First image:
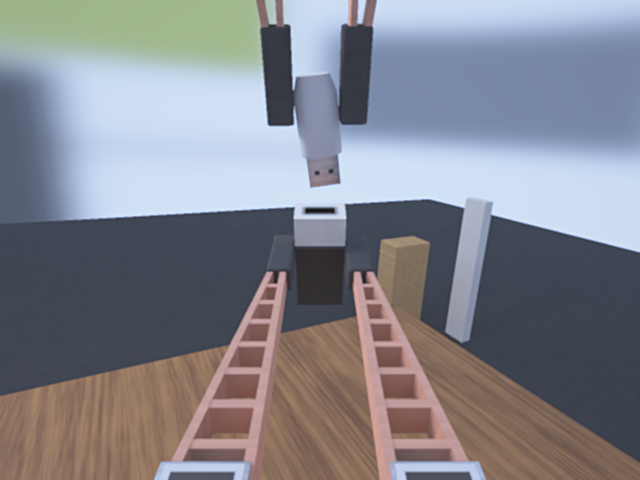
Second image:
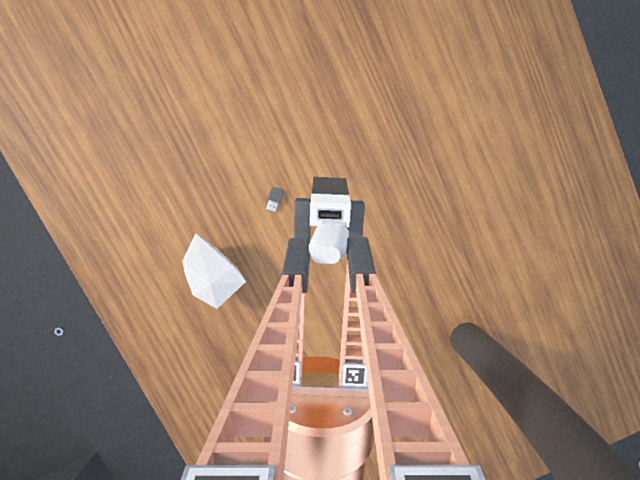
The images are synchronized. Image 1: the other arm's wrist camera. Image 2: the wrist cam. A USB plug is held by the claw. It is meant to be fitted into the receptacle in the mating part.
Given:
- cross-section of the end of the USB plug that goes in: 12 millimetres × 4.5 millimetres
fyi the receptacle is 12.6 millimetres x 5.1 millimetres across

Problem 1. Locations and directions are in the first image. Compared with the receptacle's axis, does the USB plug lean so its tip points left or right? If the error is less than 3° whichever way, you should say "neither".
right
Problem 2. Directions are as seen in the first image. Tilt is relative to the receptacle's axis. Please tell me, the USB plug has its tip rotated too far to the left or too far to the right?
Too far to the right.
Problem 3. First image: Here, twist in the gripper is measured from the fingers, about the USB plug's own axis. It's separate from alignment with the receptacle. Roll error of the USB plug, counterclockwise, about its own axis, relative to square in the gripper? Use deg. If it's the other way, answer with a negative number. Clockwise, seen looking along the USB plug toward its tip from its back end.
-0.3
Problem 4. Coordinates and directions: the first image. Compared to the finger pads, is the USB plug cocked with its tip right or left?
right
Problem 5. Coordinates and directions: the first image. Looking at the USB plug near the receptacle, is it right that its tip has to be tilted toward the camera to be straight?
No
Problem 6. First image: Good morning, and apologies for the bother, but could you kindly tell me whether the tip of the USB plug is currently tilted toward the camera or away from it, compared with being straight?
Toward
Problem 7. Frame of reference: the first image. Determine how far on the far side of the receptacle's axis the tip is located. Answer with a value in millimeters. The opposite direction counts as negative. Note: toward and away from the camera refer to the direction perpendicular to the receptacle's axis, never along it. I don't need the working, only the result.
-1
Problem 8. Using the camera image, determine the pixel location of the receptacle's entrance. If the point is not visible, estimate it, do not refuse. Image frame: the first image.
(320, 210)
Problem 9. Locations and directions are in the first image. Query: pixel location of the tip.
(325, 184)
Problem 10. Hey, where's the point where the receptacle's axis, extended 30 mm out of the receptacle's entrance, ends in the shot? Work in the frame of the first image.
(320, 139)
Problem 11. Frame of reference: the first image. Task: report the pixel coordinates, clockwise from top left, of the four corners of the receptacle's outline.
(304, 207), (335, 207), (335, 213), (304, 213)
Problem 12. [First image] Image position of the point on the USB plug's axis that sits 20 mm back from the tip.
(319, 132)
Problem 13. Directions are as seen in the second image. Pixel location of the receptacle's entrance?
(330, 214)
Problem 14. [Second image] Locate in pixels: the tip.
(334, 225)
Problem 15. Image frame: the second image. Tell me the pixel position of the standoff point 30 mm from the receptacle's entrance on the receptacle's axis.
(330, 239)
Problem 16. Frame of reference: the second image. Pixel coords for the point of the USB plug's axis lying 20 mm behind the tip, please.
(330, 238)
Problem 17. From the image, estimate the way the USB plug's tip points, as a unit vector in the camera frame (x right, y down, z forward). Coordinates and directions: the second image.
[0.12, -0.33, 0.93]
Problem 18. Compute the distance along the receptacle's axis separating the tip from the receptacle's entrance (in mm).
12
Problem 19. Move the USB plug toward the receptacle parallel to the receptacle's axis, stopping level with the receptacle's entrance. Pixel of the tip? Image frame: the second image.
(333, 216)
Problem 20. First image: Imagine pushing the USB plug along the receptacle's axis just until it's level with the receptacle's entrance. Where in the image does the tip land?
(325, 211)
